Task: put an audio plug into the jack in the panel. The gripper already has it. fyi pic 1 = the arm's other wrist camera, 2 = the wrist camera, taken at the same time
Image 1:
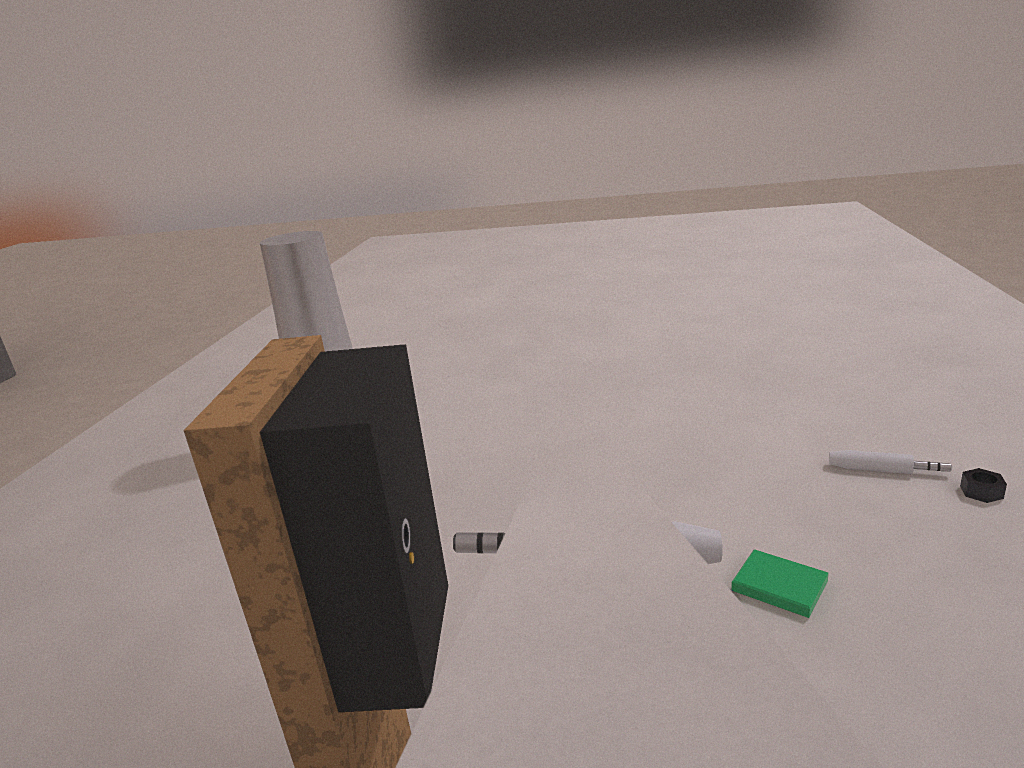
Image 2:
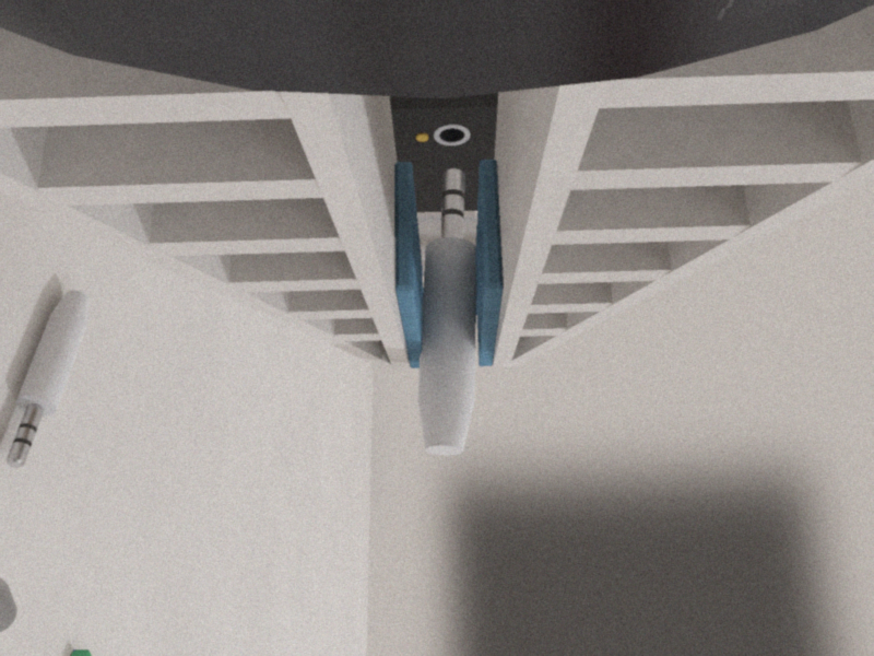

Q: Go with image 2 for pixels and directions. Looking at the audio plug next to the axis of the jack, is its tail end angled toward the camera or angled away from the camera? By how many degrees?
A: Toward, 3 degrees

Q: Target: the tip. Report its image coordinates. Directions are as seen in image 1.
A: (454, 542)

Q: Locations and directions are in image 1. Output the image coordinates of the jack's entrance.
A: (406, 535)

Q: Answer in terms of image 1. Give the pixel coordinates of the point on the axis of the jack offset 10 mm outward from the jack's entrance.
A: (461, 531)

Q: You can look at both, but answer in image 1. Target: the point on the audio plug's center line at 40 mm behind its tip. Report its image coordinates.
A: (688, 545)

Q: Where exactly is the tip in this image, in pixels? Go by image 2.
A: (454, 172)

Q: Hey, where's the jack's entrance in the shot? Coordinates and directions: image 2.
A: (452, 135)

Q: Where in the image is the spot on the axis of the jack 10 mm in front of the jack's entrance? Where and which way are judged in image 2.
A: (453, 188)

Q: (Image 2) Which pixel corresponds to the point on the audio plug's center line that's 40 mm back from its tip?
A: (445, 415)

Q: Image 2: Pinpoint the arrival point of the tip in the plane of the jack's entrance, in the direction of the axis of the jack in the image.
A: (452, 124)

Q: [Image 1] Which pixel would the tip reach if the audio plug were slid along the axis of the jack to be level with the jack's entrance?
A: (402, 546)

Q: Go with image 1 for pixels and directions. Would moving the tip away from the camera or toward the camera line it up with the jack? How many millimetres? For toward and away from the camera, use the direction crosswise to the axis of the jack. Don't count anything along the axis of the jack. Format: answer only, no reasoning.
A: Away, 2.6 mm

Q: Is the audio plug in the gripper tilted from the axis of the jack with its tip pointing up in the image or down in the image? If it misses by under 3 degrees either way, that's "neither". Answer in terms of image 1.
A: Up

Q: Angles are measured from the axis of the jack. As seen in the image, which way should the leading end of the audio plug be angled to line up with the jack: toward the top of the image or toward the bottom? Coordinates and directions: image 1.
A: bottom
